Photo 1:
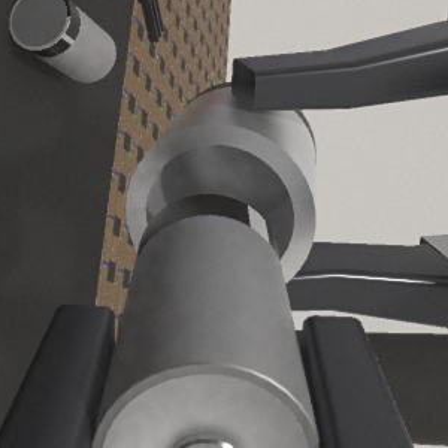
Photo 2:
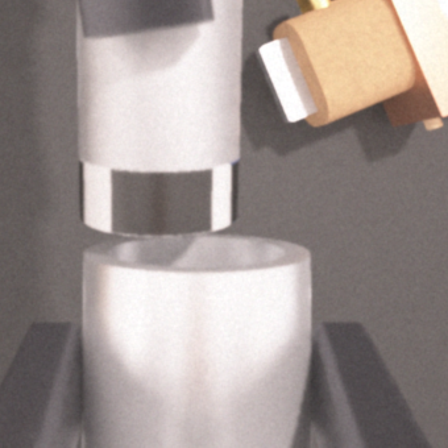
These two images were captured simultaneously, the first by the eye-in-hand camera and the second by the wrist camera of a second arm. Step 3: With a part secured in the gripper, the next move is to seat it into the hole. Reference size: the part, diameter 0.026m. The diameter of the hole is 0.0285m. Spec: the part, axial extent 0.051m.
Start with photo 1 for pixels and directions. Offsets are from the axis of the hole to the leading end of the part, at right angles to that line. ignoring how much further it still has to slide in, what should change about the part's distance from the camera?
make it closer
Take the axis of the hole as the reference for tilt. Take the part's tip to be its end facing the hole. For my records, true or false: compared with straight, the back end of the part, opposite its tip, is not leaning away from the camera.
True
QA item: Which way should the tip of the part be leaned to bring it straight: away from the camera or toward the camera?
The tip should be leaned 3° toward the camera.
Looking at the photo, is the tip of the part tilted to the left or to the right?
To the left.
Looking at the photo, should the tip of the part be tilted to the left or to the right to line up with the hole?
To the right.
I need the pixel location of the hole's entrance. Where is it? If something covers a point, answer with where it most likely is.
(218, 216)
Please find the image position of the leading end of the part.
(208, 259)
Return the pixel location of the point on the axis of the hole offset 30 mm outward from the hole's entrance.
(189, 298)
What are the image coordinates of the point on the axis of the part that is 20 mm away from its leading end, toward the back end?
(207, 319)
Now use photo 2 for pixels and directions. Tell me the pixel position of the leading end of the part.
(159, 215)
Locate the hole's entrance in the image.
(196, 249)
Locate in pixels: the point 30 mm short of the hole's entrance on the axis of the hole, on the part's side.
(196, 67)
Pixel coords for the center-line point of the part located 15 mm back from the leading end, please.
(159, 125)
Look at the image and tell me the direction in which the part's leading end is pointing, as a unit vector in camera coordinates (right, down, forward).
[-0.01, 0.99, 0.12]
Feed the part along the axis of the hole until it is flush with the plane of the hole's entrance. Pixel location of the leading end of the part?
(159, 249)
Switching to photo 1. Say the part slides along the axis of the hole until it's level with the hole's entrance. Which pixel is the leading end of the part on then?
(212, 246)
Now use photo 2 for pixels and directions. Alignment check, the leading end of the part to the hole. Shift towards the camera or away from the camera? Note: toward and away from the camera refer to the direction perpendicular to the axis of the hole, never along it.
towards
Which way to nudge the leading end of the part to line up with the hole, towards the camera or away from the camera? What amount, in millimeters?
1.0 mm towards
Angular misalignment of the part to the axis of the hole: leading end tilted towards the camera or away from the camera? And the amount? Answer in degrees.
9° away
